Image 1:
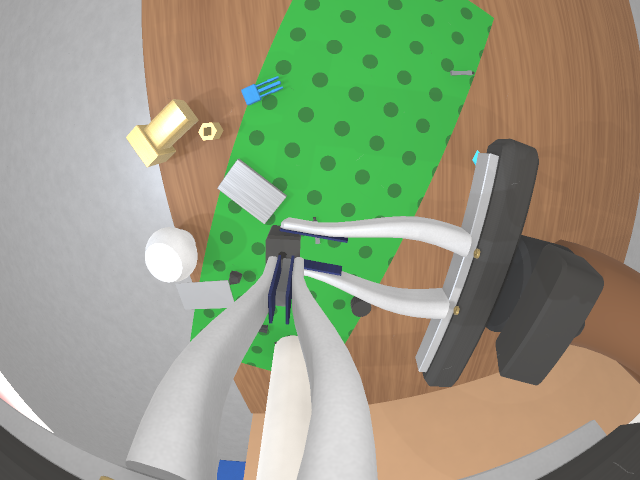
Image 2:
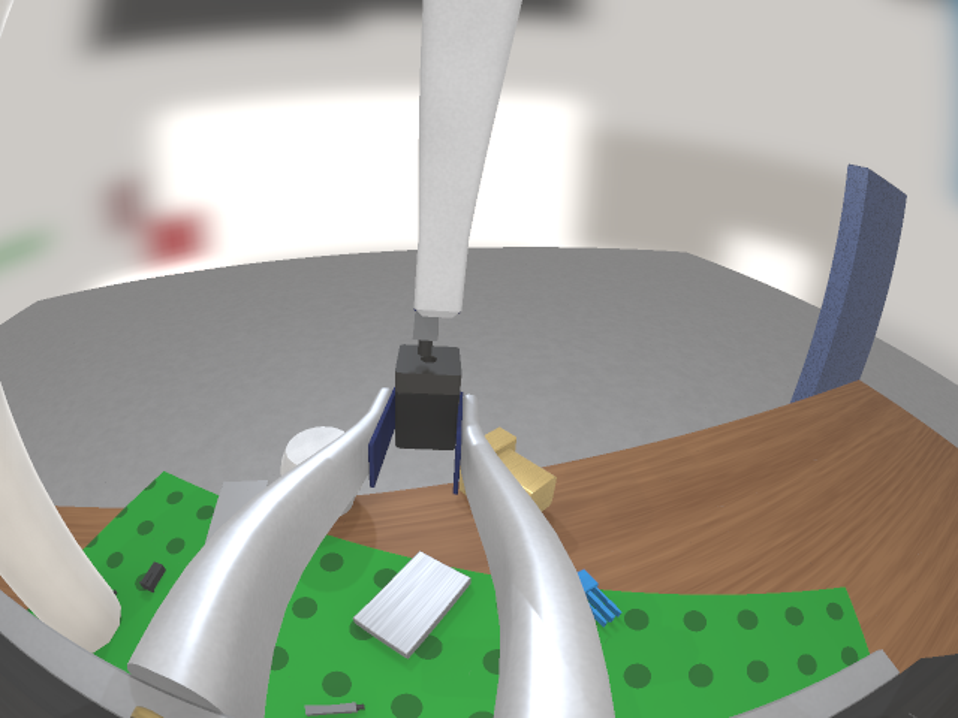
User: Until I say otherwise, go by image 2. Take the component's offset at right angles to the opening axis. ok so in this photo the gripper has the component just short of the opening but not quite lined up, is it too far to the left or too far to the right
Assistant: too far to the left
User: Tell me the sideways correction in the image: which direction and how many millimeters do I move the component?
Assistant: Right, 1 mm
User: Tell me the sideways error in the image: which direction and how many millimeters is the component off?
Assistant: Left, 1 mm
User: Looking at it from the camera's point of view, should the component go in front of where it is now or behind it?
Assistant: behind
